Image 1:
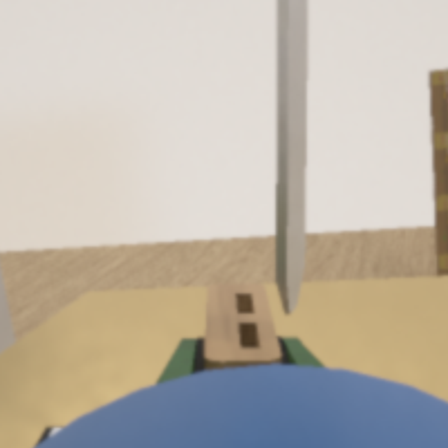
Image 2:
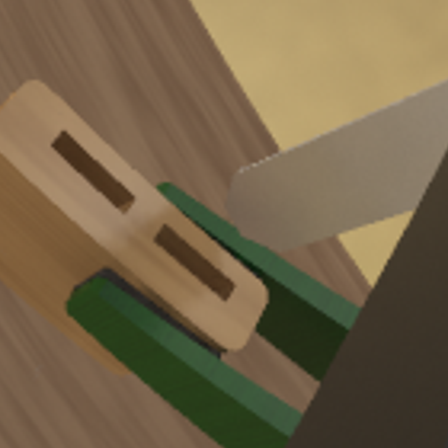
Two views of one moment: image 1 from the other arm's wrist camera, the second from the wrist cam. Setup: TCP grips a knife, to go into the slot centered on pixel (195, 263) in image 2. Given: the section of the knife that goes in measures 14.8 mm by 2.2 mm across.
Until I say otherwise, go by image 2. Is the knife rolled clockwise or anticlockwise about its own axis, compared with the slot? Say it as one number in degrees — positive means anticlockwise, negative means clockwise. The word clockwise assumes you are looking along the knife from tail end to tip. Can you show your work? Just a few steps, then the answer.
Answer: Across its tip, its midline runs from [226, 205] to [243, 234]
Matched to the slot, that would run from [223, 209] to [247, 231]
So it's rolled about 20° clockwise
Answer: -20
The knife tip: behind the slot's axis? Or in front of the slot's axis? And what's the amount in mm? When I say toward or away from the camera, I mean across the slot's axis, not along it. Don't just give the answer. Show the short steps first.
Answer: Image 2: tip at [235, 220], slot at [195, 263]
Image 1: tip at [290, 310], slot at [248, 334]
Let g be the gap along the axis, d the offset away from image 2's camera, and s the offset downward in image 2
s ≈ -4.2 mm
In image 2 it looks 9.2 mm out along the axis: 0.52 g + 0.85 d + 0.02 s = 9.2
In image 1 it looks 5.1 mm out along the axis: 0.94 g - 0.16 d - 0.29 s = 5.1
Solving: g = 5.4 mm, d = 7.6 mm
Answer: behind, 7.6 mm
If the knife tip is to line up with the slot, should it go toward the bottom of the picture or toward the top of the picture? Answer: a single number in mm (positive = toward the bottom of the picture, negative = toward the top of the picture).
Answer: 4.2
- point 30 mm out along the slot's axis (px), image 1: [248, 191]
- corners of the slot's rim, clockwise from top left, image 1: [238, 322], [256, 322], [260, 348], [240, 348]
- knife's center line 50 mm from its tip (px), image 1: [292, 56]
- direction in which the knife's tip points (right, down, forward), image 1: [0.02, 0.96, 0.30]
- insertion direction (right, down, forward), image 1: [0.01, 0.96, 0.27]
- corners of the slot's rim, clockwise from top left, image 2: [164, 222], [236, 284], [226, 302], [153, 240]
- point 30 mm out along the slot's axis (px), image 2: [293, 225]
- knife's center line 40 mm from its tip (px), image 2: [384, 164]
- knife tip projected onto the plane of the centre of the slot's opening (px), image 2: [219, 226]
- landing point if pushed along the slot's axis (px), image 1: [290, 334]
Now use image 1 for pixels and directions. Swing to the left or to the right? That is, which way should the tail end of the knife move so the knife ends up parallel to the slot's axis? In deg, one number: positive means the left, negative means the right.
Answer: -1
